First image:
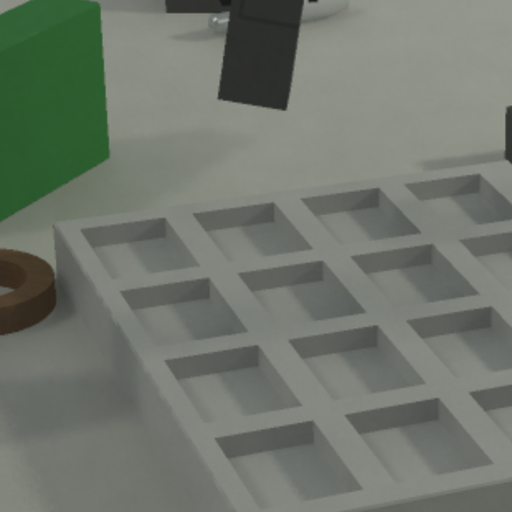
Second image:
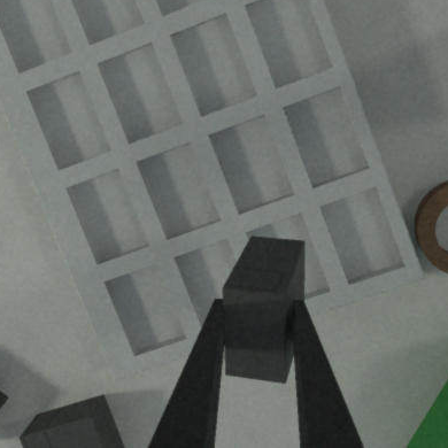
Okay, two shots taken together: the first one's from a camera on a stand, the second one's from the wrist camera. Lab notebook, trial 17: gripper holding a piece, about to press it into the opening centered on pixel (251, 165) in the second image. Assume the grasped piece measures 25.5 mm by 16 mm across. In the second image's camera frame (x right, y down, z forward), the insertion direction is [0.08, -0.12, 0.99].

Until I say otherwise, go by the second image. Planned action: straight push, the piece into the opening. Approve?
Not yet. Tilt the piece's back end 9.2° to the right and 9.3° toward the top of the picture, pivoting on its leading end. Twist it 21.2° anticlockwise, as seen from its back end. Shift the piece 11 mm to the left and 27 mm toward the top of the picture. Then push it straight in.
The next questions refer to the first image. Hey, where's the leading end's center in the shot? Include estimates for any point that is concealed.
[254, 94]
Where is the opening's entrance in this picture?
[301, 292]
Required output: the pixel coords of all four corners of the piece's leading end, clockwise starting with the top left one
[224, 78], [290, 90], [286, 111], [217, 99]
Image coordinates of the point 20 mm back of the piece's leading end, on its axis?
[267, 11]
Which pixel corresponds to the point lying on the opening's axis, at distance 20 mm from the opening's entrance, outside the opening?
[299, 214]
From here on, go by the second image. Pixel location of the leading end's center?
[278, 276]
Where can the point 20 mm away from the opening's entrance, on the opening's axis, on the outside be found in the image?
[246, 174]
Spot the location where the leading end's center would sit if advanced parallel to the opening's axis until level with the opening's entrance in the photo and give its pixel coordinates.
[281, 240]
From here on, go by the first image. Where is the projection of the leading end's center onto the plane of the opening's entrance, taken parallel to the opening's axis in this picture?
[259, 244]
